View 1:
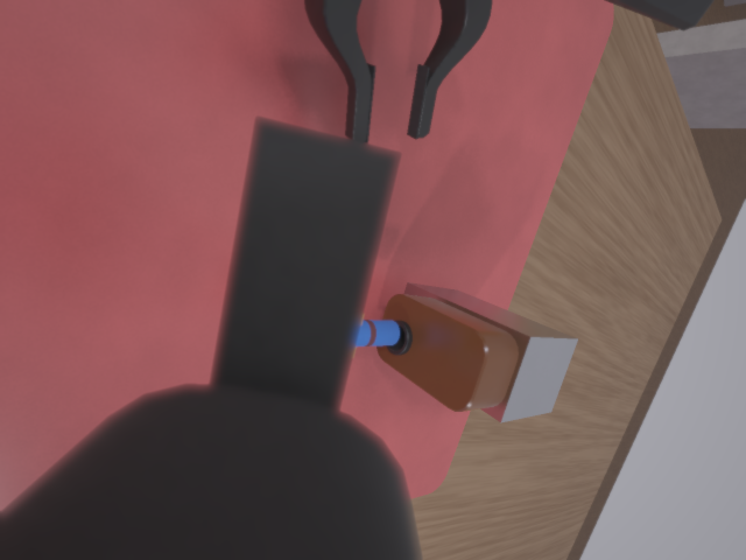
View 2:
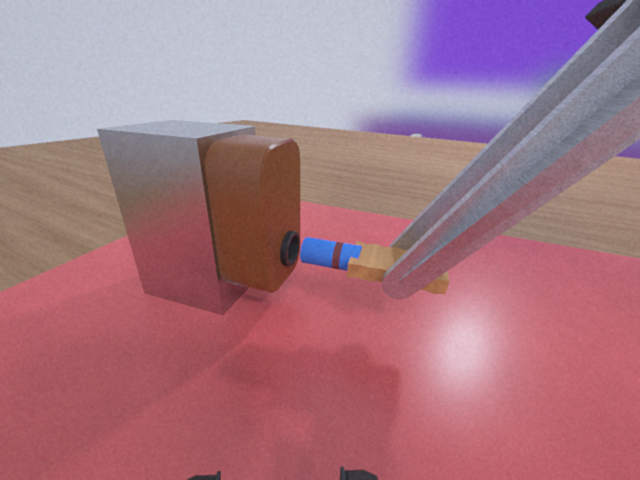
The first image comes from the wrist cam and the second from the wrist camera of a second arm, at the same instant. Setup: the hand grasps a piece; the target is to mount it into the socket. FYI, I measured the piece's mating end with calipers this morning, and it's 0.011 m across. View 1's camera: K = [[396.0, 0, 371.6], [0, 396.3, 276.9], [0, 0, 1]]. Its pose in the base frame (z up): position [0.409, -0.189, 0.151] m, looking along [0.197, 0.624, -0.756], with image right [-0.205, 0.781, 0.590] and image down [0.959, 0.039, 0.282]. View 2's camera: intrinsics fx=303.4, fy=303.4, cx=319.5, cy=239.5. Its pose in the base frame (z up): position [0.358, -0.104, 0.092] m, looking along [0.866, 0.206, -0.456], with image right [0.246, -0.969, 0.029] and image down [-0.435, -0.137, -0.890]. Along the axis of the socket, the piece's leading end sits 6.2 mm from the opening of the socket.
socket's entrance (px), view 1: (395, 337)
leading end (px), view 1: (391, 332)
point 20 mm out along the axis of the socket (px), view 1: (361, 336)
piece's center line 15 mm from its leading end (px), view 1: (364, 333)
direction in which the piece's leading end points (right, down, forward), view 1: [0.78, 0.07, 0.62]
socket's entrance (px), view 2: (293, 249)
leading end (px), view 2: (304, 249)
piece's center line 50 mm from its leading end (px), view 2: (429, 271)
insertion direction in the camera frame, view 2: [-0.95, -0.17, 0.28]
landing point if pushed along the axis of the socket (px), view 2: (290, 247)
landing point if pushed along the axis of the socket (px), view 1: (401, 333)
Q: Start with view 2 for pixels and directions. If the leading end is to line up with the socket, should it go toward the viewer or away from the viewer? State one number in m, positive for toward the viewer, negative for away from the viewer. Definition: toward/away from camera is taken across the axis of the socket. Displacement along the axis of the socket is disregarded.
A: -0.0044
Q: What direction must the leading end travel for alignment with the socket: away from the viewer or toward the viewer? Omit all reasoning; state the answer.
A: away
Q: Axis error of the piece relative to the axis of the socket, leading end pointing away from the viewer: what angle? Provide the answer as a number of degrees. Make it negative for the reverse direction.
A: -3
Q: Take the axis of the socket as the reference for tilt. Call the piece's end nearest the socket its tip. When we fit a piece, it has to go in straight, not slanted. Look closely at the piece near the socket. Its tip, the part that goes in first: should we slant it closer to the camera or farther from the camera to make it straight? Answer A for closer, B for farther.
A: B
